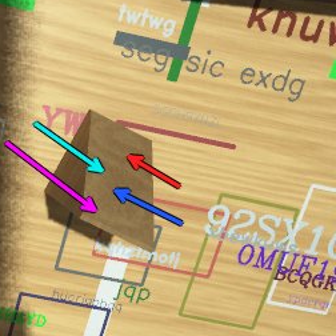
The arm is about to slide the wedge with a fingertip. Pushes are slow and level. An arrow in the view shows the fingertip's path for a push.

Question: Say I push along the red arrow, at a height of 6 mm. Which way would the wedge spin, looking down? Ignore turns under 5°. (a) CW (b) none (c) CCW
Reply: c
